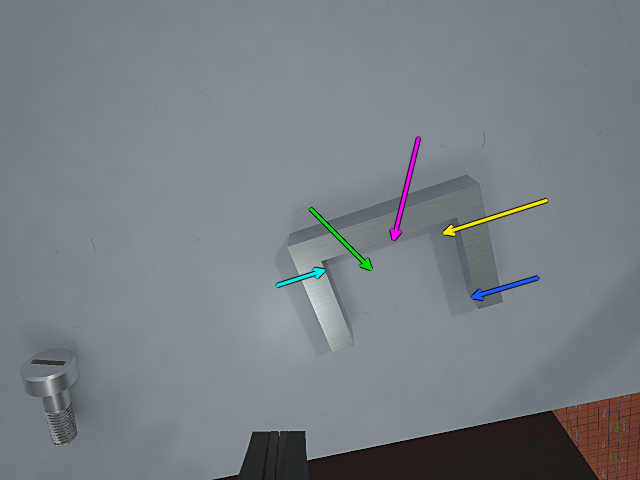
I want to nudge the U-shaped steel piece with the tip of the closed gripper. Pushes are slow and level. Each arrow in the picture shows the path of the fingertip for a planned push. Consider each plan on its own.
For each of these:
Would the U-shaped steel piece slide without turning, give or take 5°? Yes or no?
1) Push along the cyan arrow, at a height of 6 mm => Yes
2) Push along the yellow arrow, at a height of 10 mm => Yes
